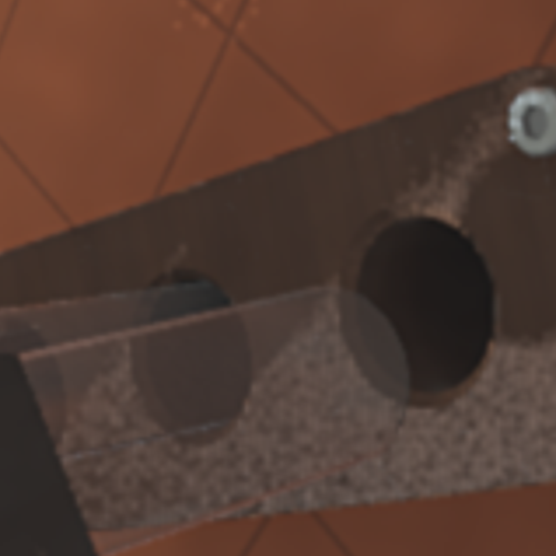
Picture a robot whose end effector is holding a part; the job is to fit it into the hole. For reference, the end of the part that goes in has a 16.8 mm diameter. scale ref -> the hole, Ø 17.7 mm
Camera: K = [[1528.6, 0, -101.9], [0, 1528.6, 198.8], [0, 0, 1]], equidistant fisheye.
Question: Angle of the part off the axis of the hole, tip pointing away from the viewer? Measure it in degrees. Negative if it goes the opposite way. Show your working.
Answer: If it were straight, the part would be seen about 42° from end-on
It's seen about 39° from end-on
Its rear end leans 42 - 39 = 3° toward the viewer, so its tip points away from the viewer
=> 3
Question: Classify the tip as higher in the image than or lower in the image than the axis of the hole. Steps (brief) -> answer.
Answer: Tip at (341, 373), hole at (414, 305)
Gap along the axis ≈ 12.0 mm
Pushed straight in, it lands at (420, 355)
Its miss has a component of 49.9 px toward the bottom of the picture
Scale that way ≈ 10.2 px/mm
Offset = 49.9 / 10.2 = 4.9 mm
=> lower
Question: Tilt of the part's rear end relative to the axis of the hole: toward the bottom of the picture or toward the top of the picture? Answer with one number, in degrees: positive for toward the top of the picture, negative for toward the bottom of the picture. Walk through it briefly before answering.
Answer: Tip at (341, 373)
30 mm back along its center line: (112, 442)
If it were straight, that would be at (94, 427)
The difference has a component of 17.7 px toward the bottom of the picture
At about 12.53 px/mm, that's 17.7 / 12.53 = 1.4 mm
Its rear end leans asin(1.4 / 30) = 3° that way, so its tip points toward the top of the picture
=> -3
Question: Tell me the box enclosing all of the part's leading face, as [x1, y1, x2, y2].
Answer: [279, 293, 407, 453]
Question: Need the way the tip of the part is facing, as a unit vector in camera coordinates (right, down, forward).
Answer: [0.80, -0.10, 0.59]
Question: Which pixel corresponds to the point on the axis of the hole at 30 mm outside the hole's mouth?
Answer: (196, 346)
